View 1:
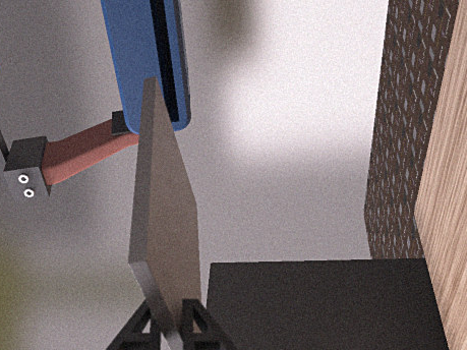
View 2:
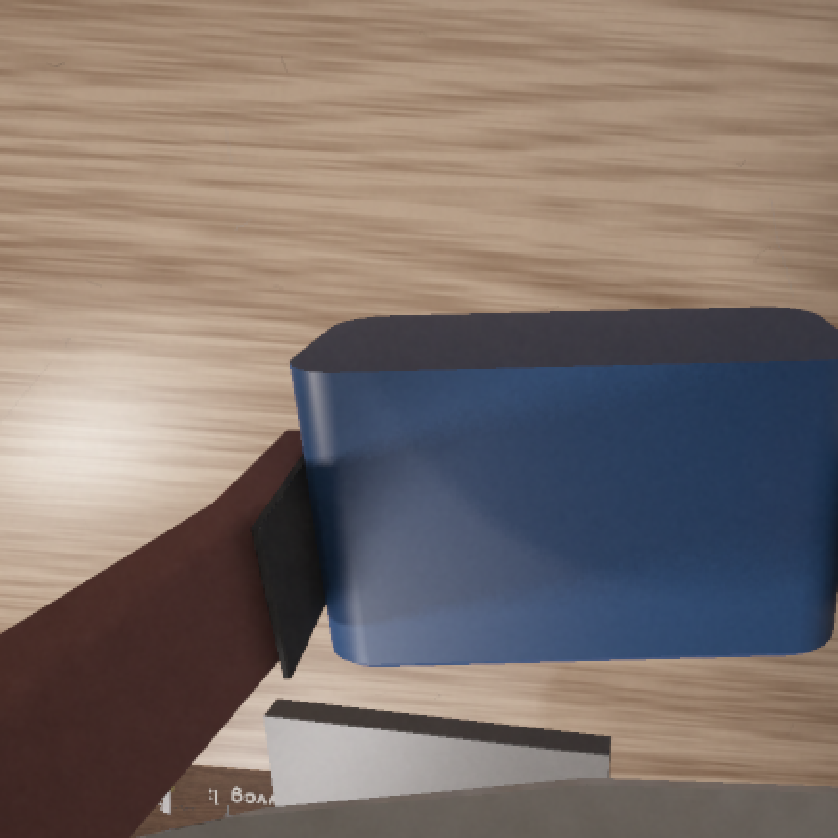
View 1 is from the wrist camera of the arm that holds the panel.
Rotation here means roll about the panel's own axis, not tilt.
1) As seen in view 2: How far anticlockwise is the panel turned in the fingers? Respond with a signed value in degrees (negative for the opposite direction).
-16
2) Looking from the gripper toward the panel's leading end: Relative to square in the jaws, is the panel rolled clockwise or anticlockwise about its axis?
Anticlockwise
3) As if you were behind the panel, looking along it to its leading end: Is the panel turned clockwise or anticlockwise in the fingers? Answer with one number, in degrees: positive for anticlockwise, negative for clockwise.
+16
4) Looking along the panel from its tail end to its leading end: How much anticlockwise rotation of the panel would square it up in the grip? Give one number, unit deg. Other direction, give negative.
-16
